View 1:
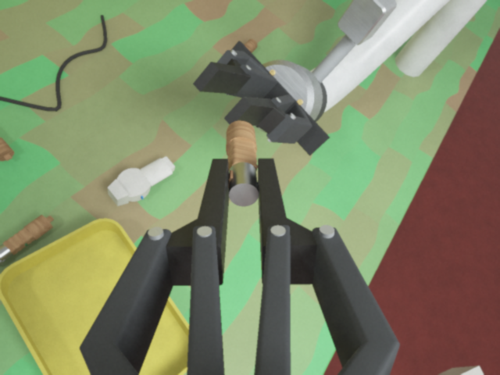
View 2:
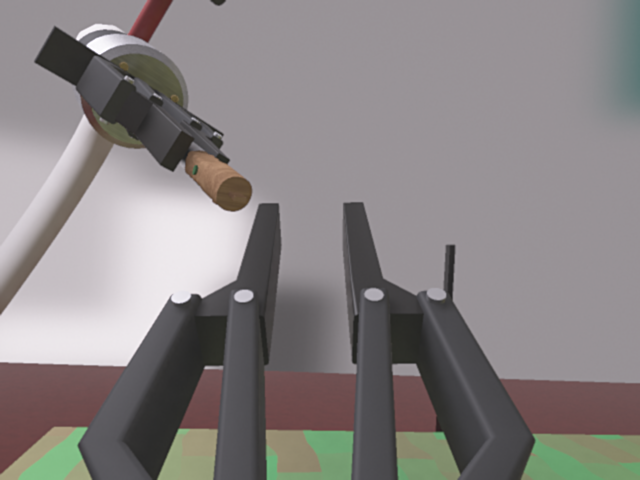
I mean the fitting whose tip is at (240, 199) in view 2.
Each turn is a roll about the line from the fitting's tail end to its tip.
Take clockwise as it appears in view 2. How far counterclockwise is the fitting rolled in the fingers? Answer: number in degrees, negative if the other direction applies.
17
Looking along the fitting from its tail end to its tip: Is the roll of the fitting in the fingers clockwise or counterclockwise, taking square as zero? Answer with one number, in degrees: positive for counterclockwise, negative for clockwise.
-17
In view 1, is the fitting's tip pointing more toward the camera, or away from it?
Away
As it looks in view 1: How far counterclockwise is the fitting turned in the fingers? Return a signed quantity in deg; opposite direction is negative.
-17
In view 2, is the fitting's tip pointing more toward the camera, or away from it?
Toward
